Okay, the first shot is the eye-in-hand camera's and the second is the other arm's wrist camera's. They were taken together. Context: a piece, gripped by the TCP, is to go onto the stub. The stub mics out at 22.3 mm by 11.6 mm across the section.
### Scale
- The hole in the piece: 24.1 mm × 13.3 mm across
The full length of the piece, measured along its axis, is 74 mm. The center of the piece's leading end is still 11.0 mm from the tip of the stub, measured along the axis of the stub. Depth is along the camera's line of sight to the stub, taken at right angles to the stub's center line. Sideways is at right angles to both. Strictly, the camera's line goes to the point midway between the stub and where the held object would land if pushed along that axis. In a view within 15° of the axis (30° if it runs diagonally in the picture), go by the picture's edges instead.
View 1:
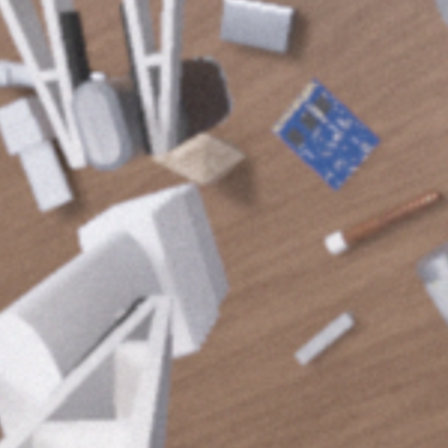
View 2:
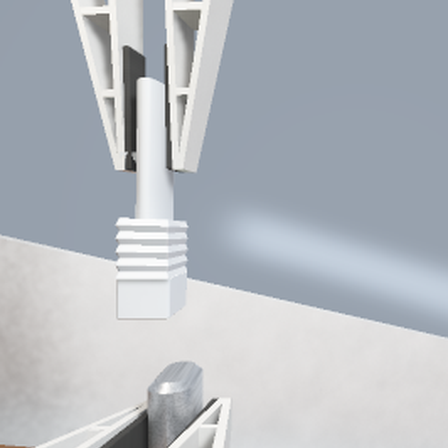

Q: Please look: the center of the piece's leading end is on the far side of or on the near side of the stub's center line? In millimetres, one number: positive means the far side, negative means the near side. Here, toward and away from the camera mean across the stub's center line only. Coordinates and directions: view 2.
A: 34
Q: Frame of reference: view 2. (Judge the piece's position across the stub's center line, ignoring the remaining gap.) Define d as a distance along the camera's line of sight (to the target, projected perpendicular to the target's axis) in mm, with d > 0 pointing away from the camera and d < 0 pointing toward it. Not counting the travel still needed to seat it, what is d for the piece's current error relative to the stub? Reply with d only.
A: 34
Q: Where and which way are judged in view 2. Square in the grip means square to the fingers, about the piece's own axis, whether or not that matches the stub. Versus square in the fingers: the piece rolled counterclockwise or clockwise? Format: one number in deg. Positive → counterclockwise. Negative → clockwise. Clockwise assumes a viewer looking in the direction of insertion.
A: 16
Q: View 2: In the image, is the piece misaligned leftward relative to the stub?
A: Yes
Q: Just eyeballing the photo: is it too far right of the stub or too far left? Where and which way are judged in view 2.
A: It's too far left.
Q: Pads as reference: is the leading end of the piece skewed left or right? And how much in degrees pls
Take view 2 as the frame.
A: 1 deg left
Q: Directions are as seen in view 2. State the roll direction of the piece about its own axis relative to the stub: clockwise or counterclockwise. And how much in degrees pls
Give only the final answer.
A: 1 deg counterclockwise
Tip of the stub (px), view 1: (97, 127)
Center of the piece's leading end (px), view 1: (180, 246)
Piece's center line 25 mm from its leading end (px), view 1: (146, 282)
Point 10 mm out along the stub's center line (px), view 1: (82, 132)
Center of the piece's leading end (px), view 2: (154, 311)
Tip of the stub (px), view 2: (176, 371)
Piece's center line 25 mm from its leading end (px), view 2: (155, 237)
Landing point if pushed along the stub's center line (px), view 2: (155, 343)
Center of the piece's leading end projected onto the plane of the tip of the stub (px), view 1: (192, 234)
